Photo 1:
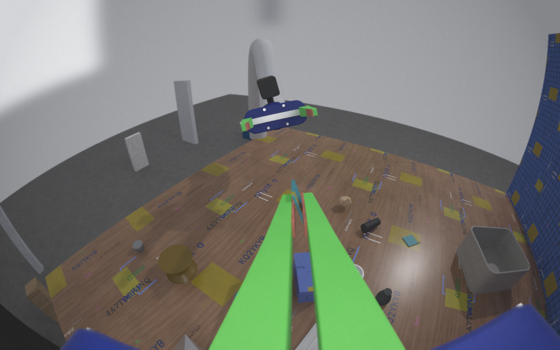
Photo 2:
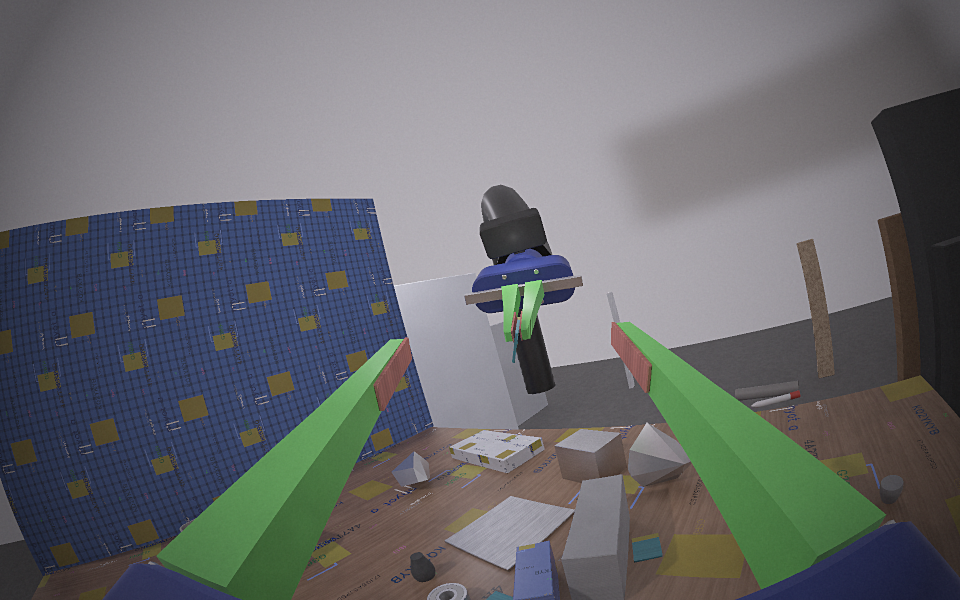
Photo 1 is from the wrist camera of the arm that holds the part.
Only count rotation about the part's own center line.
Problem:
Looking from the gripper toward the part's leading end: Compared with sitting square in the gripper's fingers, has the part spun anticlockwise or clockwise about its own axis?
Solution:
Anticlockwise
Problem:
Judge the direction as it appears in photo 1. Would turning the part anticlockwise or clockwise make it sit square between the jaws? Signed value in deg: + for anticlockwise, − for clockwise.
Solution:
-16
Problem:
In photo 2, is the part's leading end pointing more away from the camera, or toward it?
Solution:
Toward
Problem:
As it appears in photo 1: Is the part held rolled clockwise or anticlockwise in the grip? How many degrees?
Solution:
Anticlockwise, 16 degrees
